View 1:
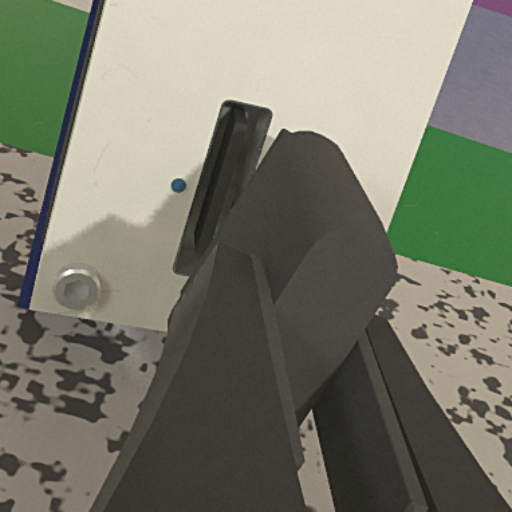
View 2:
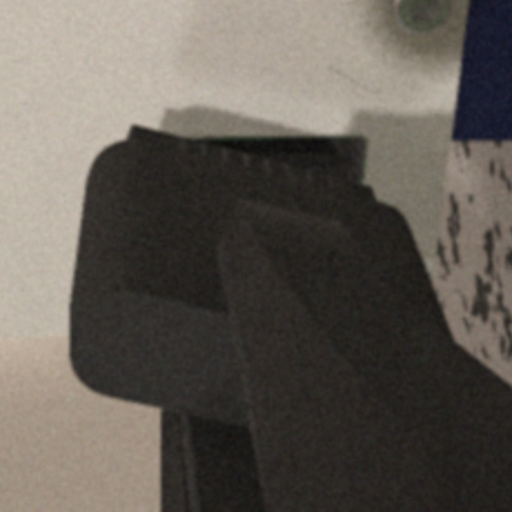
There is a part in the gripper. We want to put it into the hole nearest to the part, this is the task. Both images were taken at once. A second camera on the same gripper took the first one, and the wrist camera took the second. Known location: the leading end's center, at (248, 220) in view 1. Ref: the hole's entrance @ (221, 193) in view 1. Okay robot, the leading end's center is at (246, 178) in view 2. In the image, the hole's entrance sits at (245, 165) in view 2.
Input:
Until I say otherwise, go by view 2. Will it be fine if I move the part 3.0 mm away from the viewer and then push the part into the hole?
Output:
No. Swing the part's back end 3° to the right, pivoting on its leading end. Twist it 15° anticlockwise, as seen from its back end. Then make that move, and guide it straight in.

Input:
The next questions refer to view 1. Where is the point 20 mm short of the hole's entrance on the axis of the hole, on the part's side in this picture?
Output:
(233, 276)

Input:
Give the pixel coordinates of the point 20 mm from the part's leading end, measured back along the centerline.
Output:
(270, 304)

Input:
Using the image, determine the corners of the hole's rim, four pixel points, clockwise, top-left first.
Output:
(225, 100), (271, 111), (218, 279), (173, 271)

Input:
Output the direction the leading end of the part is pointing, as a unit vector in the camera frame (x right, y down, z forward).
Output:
[-0.17, -0.27, 0.95]

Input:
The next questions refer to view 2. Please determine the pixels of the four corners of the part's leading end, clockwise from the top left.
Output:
(131, 122), (373, 185), (354, 232), (115, 171)

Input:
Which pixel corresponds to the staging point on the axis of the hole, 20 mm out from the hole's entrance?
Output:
(273, 268)

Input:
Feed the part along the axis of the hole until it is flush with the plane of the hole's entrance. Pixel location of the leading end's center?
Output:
(236, 142)

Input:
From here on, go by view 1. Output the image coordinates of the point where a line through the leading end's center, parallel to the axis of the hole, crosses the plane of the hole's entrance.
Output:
(243, 190)

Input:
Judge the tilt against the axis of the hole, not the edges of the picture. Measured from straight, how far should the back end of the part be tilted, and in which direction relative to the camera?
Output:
3°, away from the camera

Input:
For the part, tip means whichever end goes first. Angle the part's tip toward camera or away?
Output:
toward
